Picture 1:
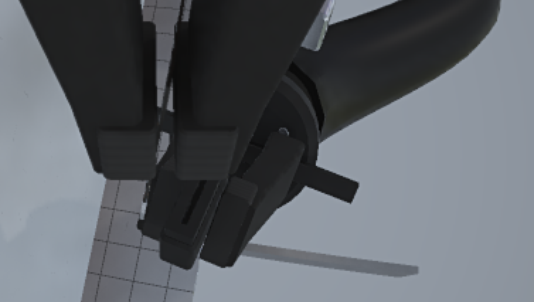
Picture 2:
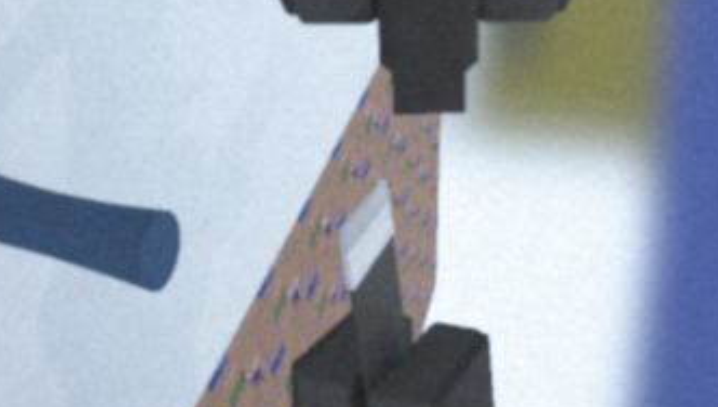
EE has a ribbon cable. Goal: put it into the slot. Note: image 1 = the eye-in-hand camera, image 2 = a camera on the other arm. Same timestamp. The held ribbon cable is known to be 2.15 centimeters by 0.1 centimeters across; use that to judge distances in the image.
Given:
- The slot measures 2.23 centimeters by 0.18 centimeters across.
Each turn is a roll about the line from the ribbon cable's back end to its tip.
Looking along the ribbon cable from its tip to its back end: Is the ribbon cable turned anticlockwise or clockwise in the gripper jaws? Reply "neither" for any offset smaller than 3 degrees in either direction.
anticlockwise

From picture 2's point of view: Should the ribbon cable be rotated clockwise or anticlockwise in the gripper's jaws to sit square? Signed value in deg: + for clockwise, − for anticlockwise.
9

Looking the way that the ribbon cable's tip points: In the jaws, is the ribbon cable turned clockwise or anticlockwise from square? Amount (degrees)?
clockwise, 9 degrees

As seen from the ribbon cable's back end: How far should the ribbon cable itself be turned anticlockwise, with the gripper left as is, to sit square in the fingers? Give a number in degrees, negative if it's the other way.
9
